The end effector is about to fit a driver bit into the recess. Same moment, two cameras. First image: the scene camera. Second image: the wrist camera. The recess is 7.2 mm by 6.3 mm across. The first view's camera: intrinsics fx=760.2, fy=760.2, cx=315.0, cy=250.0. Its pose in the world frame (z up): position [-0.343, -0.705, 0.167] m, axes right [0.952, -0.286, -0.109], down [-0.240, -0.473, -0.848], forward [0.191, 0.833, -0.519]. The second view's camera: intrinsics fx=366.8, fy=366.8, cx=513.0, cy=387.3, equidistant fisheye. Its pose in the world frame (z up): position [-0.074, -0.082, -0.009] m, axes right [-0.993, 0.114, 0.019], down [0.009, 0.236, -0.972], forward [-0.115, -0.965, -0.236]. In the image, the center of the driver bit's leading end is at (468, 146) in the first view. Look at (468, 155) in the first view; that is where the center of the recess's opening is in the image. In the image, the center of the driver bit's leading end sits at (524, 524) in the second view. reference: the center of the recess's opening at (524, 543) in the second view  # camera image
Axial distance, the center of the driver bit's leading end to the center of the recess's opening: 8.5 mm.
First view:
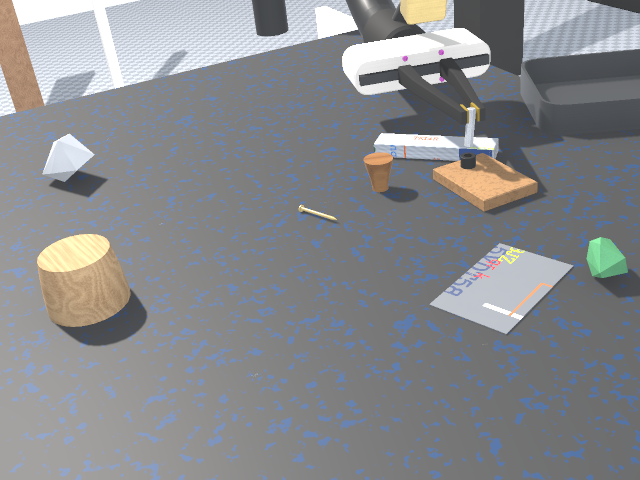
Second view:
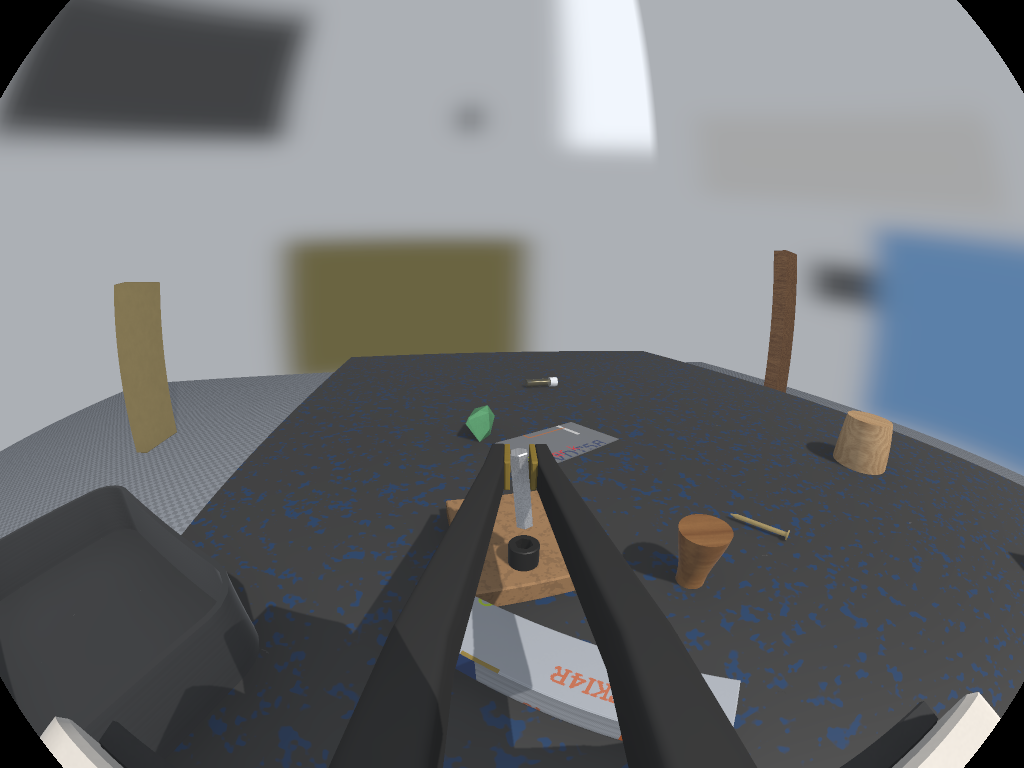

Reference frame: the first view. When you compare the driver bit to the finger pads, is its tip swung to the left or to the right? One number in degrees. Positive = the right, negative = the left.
-6
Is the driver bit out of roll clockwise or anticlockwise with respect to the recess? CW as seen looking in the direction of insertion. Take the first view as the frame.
Clockwise
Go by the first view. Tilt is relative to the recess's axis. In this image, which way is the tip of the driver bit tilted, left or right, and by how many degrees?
Left, 5 degrees
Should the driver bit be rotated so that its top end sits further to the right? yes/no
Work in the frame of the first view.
no
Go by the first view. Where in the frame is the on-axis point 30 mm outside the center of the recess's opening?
(467, 120)
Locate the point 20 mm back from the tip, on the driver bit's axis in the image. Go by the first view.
(470, 122)
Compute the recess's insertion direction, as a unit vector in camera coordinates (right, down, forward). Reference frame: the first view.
[0.11, 0.85, 0.52]
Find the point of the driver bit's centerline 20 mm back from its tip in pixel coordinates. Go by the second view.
(520, 479)
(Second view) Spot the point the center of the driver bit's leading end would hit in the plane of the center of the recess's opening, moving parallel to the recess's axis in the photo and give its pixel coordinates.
(523, 542)
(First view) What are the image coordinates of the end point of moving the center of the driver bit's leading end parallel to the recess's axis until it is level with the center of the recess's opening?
(468, 155)
